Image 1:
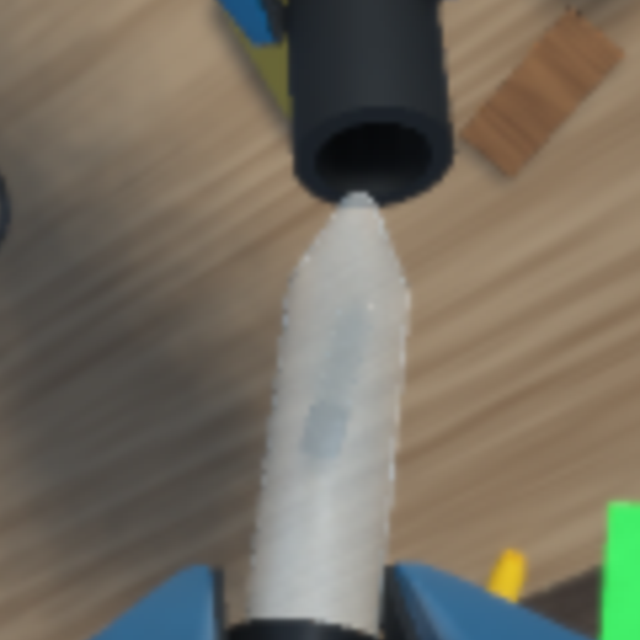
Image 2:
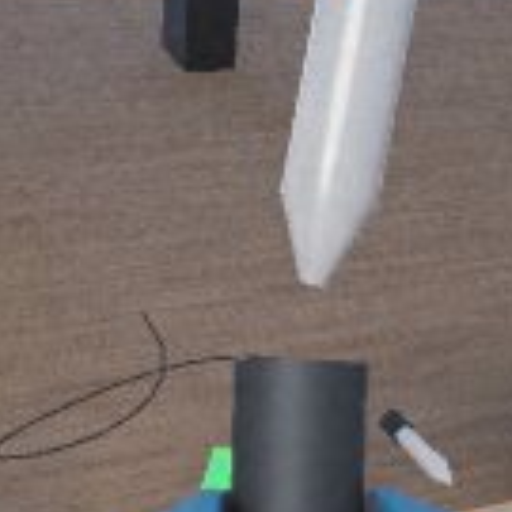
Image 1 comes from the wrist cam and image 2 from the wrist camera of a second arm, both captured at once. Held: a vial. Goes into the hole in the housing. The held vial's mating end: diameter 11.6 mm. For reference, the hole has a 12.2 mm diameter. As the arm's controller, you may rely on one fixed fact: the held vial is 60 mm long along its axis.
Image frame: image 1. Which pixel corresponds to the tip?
(359, 200)
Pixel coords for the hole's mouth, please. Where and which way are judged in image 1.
(373, 160)
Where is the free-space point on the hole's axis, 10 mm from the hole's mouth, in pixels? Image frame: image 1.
(379, 240)
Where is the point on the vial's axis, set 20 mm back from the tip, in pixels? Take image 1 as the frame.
(338, 381)
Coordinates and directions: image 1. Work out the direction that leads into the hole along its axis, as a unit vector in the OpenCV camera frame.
[-0.01, -0.91, 0.42]
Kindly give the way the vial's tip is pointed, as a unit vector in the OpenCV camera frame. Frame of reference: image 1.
[0.14, -0.92, 0.37]
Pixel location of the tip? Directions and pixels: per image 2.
(312, 286)
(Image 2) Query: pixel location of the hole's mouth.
(300, 364)
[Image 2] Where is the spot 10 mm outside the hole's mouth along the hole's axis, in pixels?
(303, 284)
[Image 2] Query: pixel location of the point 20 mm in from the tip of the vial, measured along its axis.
(343, 121)
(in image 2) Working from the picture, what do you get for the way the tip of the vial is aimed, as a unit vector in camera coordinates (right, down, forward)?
[-0.18, 0.98, 0.01]
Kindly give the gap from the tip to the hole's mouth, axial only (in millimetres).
9 mm
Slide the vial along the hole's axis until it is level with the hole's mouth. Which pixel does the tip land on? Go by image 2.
(310, 360)
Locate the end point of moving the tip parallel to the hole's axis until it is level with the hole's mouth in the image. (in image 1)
(354, 127)
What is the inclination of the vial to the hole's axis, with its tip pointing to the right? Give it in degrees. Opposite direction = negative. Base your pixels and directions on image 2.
-8.8
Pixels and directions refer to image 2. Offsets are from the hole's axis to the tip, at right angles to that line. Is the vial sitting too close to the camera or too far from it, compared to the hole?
Too close
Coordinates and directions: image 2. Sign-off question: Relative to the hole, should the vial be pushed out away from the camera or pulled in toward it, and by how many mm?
Out away from the camera, 6 mm
